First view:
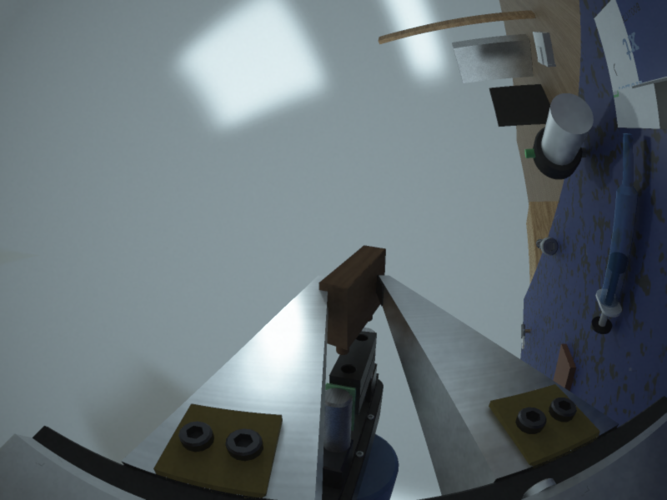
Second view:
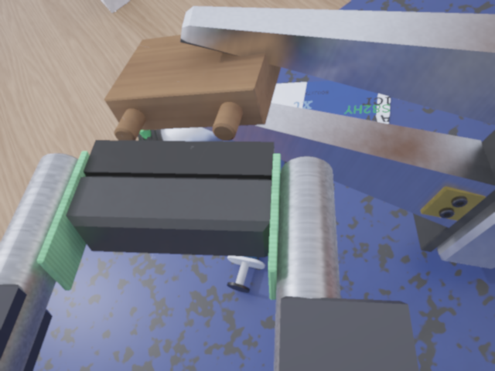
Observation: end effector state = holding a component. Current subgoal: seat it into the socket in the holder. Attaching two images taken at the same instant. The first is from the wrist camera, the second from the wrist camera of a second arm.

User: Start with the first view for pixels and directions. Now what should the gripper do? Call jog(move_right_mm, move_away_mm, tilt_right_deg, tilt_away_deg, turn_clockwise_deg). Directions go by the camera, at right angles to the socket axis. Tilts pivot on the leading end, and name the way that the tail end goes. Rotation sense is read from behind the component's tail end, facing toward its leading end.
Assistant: jog(0.4, -5.8, 1, 8, -12)
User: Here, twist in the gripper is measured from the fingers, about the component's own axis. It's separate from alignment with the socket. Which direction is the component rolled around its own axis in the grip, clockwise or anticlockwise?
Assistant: Clockwise
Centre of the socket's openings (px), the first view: (356, 351)
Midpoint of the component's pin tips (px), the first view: (355, 334)
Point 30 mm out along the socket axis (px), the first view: (357, 300)
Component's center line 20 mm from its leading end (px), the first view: (356, 303)
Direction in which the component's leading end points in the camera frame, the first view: [0.03, 0.93, 0.37]
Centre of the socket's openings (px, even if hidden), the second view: (188, 160)
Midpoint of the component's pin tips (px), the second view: (171, 135)
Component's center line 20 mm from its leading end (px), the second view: (192, 89)
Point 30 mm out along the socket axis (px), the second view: (203, 87)
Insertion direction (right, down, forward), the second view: [-0.07, 0.80, -0.60]
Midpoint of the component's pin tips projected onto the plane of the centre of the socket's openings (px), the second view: (166, 156)
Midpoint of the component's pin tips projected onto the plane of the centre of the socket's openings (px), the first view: (355, 346)
